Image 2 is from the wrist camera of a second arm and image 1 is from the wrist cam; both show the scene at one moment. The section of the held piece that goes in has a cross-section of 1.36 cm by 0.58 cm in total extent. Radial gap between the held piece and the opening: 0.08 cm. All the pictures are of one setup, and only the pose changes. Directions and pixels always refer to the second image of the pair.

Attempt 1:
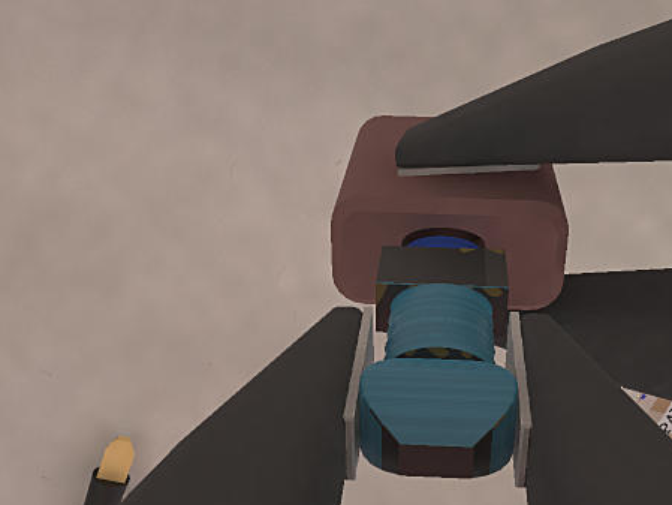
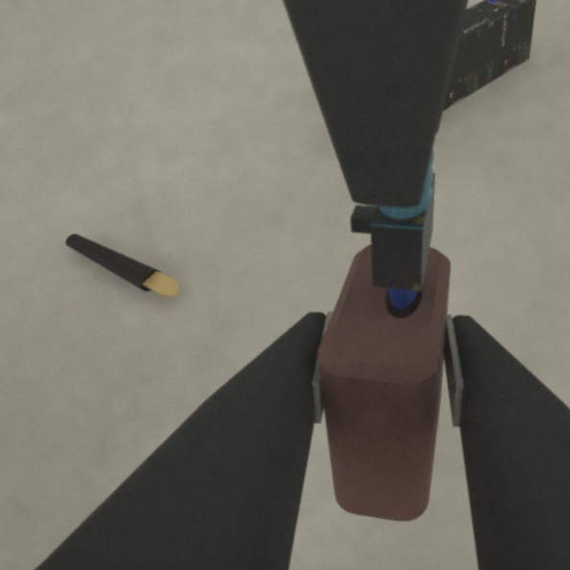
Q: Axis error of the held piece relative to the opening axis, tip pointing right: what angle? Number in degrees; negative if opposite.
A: 0

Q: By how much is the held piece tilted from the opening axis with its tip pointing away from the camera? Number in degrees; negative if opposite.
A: 0

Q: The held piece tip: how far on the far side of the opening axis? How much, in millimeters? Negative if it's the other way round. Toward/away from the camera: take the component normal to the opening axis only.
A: 0.0

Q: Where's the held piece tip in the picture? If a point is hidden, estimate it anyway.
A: [404, 288]

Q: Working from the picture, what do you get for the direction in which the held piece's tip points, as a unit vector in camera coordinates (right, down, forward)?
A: [0.01, 0.79, 0.61]

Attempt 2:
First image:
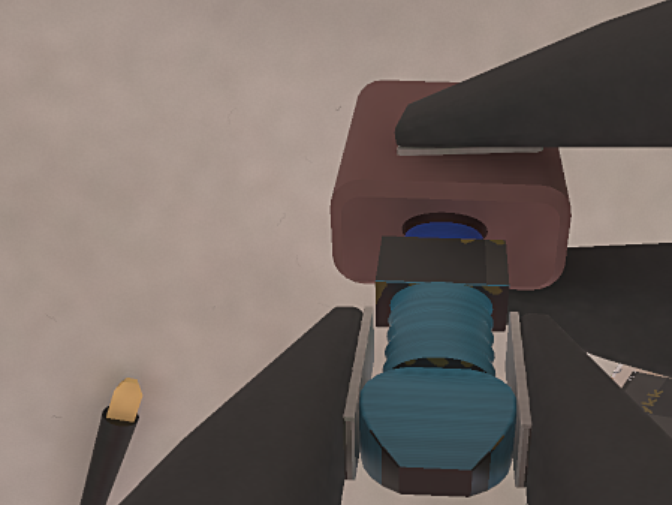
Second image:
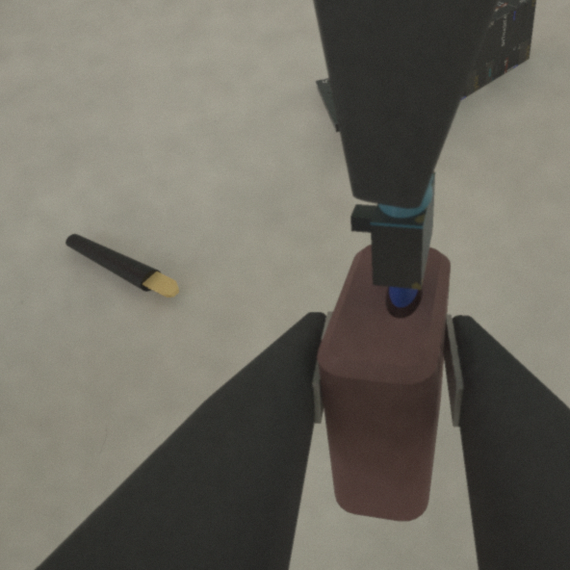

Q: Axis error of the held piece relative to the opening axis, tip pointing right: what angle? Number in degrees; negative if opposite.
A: 0

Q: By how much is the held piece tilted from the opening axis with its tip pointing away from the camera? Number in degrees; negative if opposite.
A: 0

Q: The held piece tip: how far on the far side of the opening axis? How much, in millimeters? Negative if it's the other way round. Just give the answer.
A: 0.1

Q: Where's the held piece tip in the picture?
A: [404, 287]

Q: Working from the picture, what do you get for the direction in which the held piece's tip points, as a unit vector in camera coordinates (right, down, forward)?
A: [0.02, 0.79, 0.61]

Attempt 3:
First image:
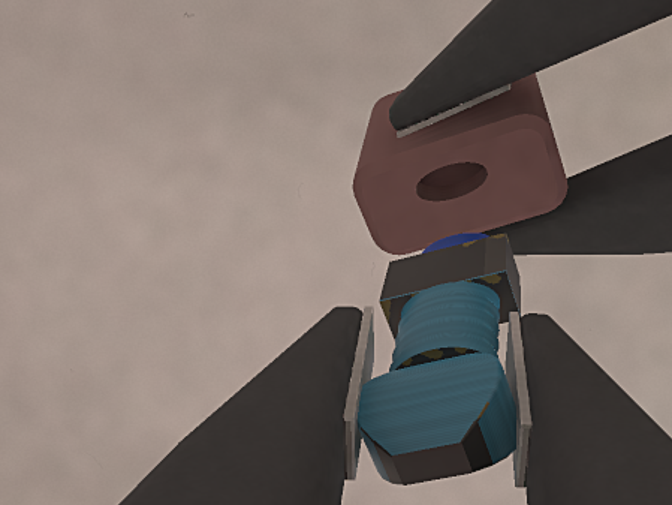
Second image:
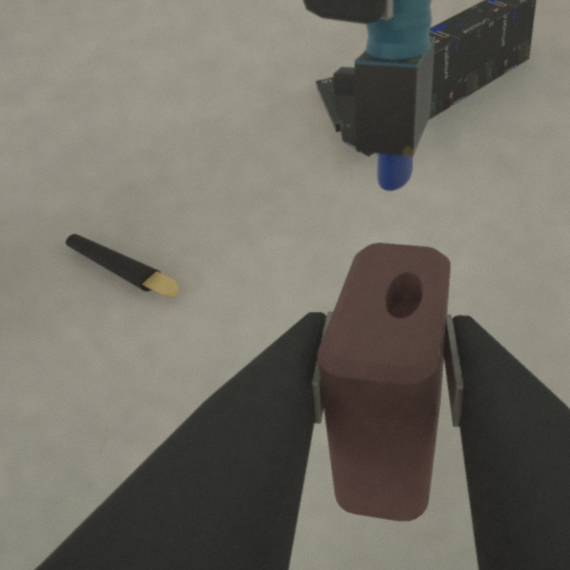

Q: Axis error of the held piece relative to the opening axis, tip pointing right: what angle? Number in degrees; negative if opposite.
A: -1

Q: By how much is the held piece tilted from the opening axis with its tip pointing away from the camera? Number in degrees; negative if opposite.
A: -3

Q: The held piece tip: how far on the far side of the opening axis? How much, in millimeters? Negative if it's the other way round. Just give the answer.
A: -0.3

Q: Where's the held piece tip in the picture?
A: [395, 175]

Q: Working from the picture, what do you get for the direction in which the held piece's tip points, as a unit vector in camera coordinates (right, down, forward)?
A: [-0.01, 0.82, 0.57]

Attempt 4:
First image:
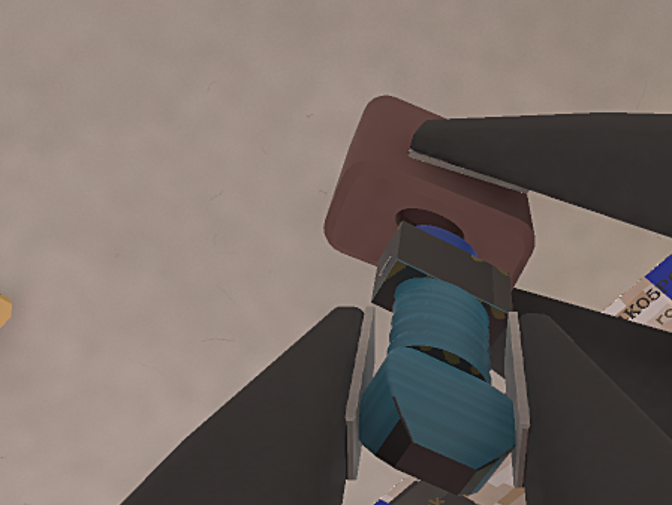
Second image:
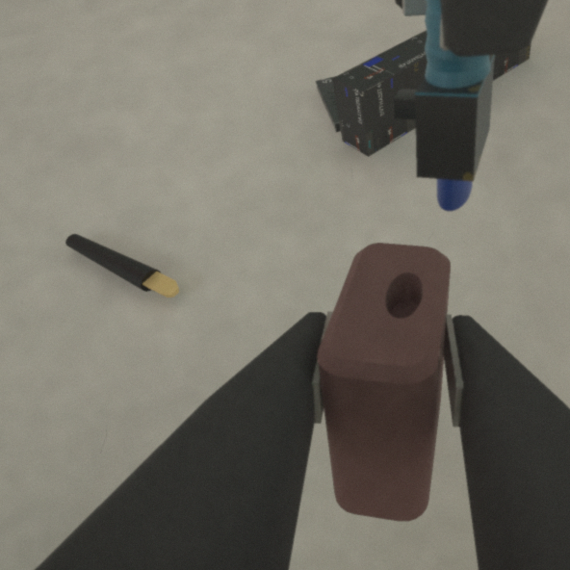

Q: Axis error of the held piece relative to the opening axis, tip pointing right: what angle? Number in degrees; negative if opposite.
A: 2

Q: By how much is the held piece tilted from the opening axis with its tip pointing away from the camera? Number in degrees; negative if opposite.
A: 0

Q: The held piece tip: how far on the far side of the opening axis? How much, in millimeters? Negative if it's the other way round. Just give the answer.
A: -0.6

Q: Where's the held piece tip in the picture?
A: [454, 193]

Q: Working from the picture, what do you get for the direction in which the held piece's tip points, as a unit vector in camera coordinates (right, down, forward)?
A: [0.05, 0.79, 0.61]

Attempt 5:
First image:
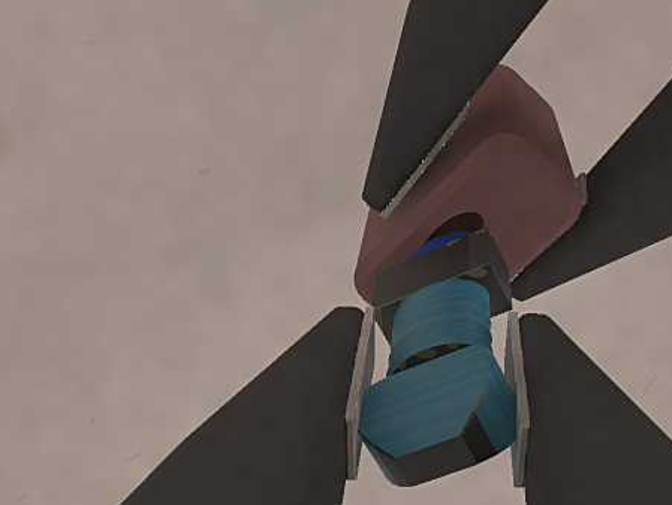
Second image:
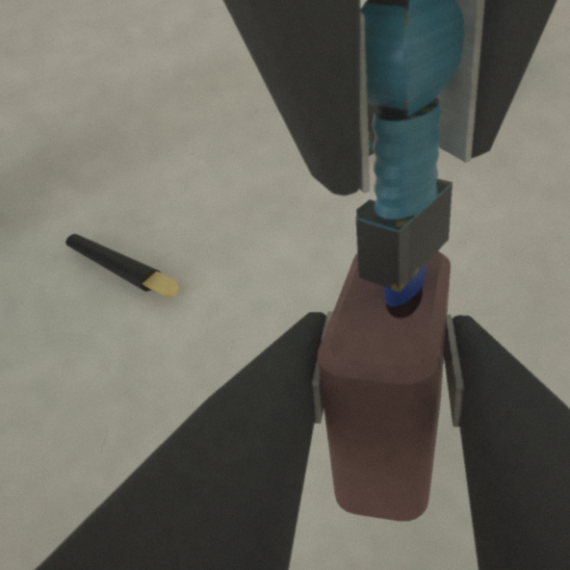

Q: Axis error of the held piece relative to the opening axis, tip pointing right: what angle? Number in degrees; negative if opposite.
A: 0

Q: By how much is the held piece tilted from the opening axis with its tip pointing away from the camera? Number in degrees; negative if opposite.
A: 0

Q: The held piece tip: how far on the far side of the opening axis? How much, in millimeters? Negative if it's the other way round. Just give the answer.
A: 1.8

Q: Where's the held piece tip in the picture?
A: [405, 288]

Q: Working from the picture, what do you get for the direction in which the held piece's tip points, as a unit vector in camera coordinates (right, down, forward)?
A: [0.01, 0.79, 0.61]

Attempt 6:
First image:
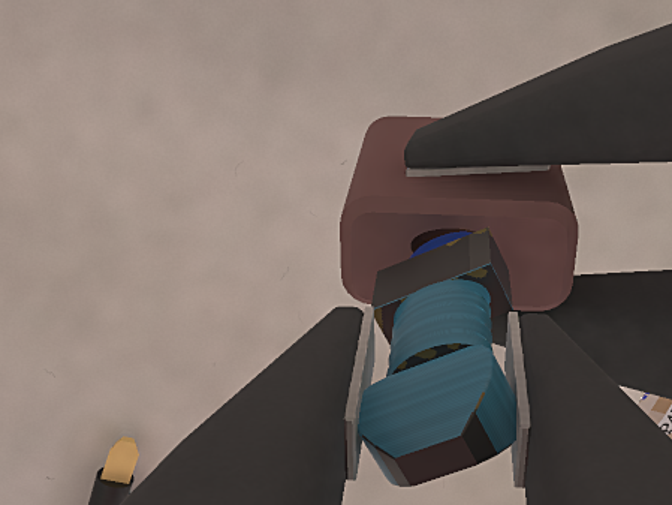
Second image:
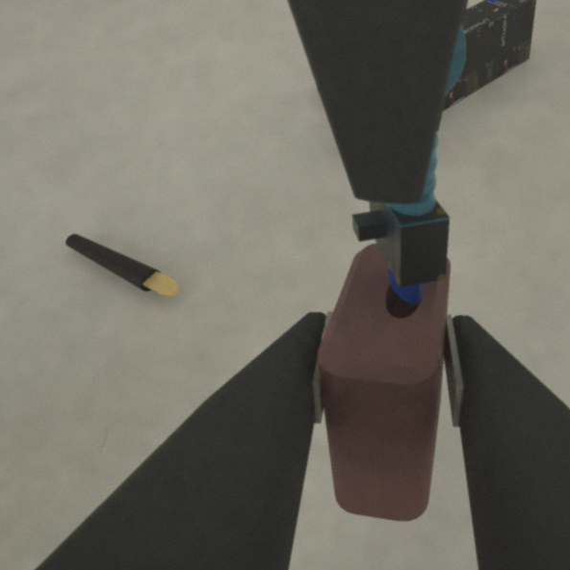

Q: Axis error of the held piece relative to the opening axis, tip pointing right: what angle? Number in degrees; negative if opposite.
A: 0

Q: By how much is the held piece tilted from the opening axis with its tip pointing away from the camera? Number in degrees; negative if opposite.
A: 0

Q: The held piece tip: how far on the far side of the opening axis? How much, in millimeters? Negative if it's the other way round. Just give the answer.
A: 1.7

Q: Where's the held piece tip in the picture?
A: [405, 284]

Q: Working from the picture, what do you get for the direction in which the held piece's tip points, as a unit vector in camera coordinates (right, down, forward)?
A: [0.01, 0.79, 0.61]
